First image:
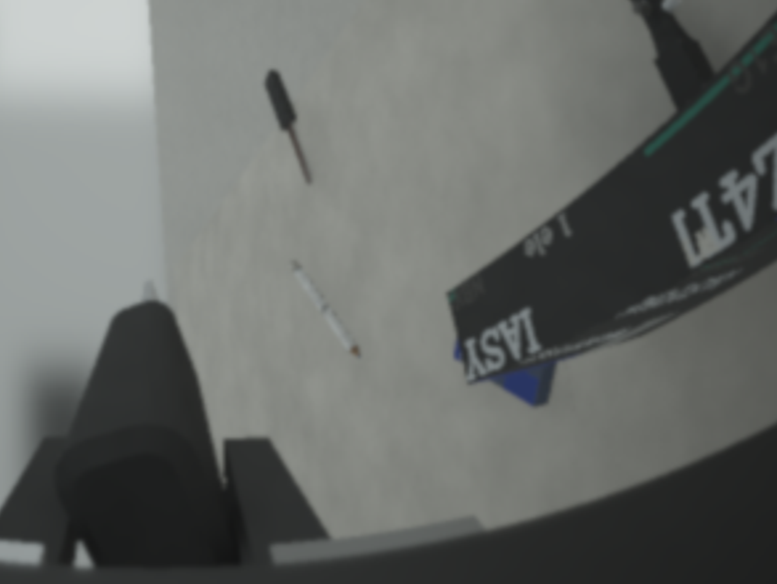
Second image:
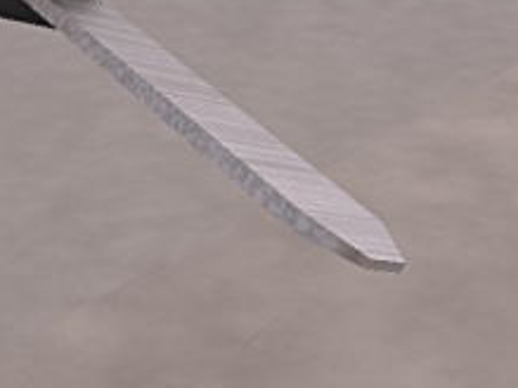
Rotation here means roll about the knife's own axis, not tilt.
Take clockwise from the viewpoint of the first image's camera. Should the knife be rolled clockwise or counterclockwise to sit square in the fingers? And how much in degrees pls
clockwise, 20.2 degrees
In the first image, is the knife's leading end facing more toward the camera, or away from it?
away
